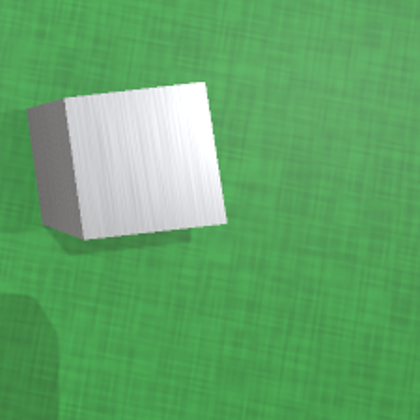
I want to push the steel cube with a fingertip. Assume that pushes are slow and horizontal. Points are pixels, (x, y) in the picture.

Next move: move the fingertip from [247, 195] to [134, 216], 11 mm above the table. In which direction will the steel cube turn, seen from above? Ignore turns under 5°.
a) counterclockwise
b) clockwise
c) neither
b

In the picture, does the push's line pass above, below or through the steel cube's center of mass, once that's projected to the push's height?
Below it

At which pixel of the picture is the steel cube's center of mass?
[115, 159]

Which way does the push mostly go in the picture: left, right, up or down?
left
